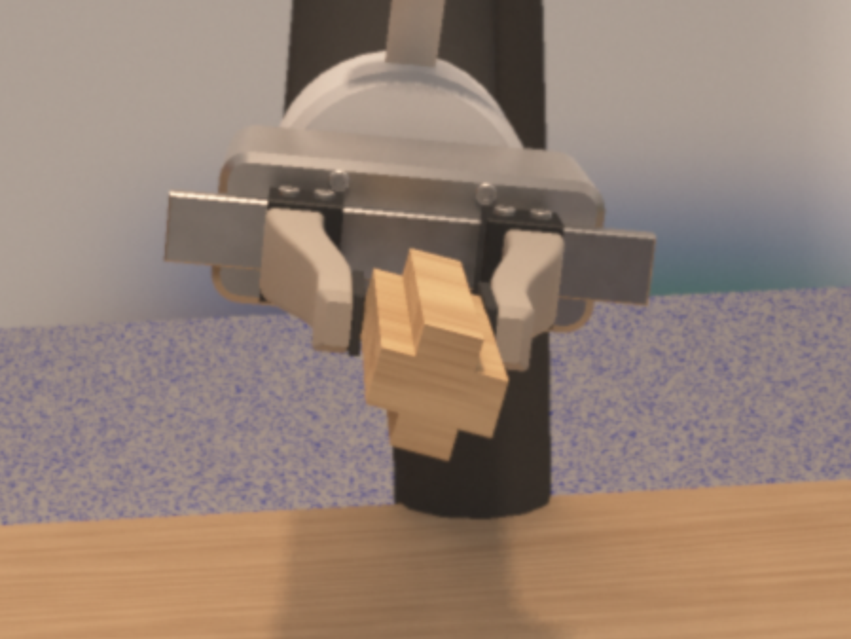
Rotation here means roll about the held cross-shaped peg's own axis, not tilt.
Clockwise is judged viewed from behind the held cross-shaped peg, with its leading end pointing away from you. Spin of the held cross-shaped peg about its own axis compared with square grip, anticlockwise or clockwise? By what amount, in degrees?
Anticlockwise, 10 degrees
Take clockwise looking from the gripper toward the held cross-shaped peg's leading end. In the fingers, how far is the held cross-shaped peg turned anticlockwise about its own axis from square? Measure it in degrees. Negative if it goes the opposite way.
+10
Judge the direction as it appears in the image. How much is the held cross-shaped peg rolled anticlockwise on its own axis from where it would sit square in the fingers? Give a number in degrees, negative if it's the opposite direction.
-10
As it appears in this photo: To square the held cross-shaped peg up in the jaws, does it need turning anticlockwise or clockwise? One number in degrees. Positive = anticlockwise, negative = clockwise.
+10
